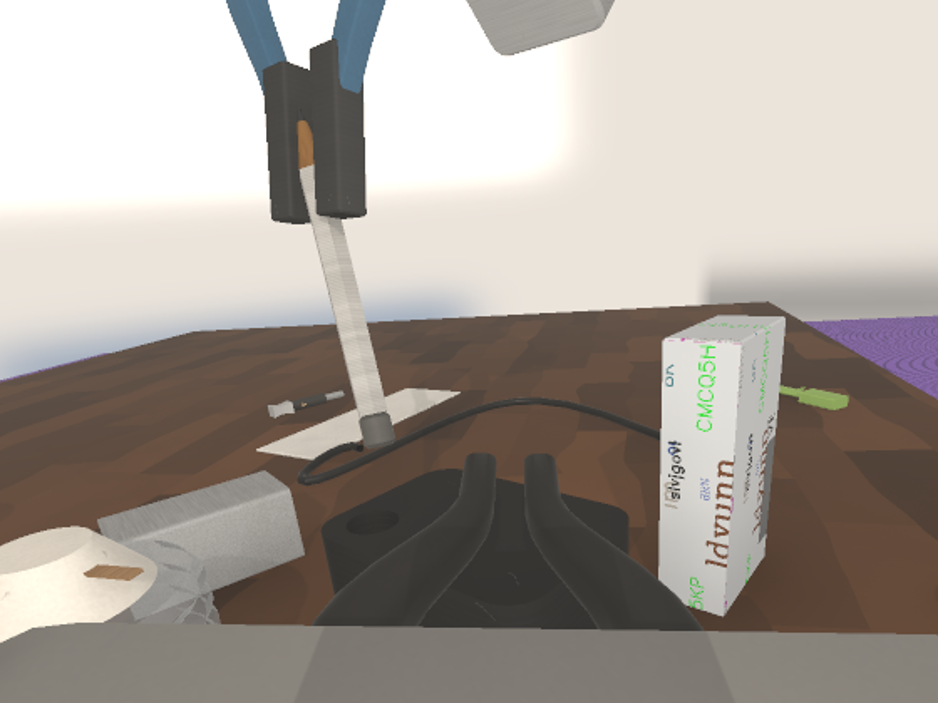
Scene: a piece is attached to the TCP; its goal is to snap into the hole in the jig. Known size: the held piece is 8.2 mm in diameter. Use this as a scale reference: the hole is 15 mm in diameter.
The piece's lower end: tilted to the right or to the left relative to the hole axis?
right
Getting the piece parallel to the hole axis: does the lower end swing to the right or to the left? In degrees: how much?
4° left
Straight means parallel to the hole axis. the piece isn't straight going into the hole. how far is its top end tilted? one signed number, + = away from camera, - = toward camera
+17°
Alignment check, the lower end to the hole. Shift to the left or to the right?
left
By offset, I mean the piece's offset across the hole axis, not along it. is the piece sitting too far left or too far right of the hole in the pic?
too far right
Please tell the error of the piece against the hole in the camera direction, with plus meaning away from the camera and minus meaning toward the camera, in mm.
-5.9 mm
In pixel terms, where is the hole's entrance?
(372, 521)
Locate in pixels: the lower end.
(381, 446)
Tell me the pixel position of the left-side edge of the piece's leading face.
(369, 449)
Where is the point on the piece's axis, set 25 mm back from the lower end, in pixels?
(358, 351)
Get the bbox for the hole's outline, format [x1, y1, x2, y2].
[345, 510, 399, 534]
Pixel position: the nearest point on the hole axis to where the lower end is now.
(358, 442)
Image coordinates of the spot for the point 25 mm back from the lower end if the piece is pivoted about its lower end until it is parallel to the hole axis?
(365, 351)
